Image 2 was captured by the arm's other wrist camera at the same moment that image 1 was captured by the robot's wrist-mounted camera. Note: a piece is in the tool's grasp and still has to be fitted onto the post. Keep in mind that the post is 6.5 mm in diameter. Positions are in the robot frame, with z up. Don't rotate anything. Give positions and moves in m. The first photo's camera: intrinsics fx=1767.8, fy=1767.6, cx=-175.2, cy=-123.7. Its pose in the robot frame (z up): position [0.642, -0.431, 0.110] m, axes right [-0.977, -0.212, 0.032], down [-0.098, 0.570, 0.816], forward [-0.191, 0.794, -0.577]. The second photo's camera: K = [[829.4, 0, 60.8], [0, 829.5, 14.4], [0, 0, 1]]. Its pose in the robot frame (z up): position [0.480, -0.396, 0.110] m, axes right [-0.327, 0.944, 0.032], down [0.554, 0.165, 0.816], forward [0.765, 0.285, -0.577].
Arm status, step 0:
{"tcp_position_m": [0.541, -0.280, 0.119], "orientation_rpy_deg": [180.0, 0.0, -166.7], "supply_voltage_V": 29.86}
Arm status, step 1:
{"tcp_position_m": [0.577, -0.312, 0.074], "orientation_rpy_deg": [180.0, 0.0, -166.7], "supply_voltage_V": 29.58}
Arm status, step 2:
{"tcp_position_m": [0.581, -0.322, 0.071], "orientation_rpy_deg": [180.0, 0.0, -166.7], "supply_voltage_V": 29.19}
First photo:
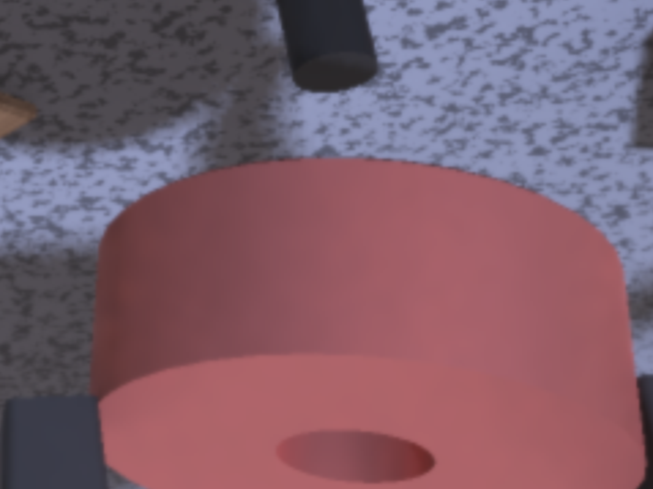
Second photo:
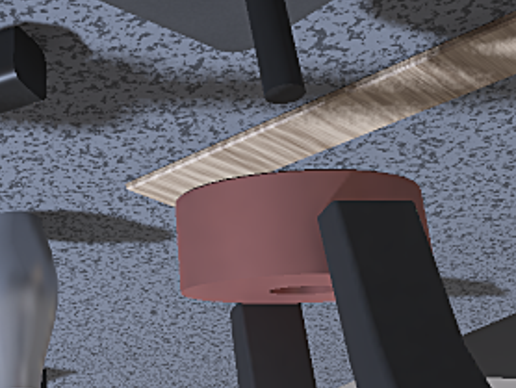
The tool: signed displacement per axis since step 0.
[0.040, -0.042, -0.048]
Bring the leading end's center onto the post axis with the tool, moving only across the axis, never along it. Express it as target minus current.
[-0.003, 0.000, 0.000]
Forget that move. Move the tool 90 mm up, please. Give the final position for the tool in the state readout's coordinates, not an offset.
[0.581, -0.322, 0.161]
